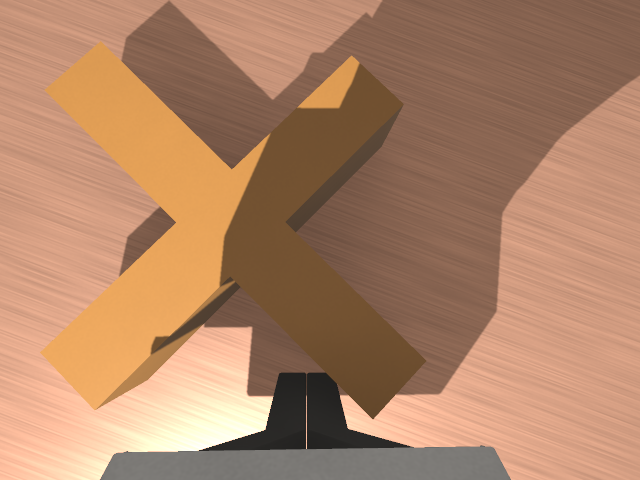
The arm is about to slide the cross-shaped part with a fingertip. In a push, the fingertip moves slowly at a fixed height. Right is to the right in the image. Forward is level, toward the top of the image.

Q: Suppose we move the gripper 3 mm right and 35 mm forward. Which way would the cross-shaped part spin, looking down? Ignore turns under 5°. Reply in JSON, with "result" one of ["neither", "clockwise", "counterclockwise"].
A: {"result": "counterclockwise"}

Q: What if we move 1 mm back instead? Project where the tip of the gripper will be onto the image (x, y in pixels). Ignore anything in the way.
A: (306, 391)

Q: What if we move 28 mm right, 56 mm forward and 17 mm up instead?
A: (410, 187)

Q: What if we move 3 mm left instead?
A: (295, 388)

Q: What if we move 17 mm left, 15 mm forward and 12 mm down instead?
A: (254, 332)
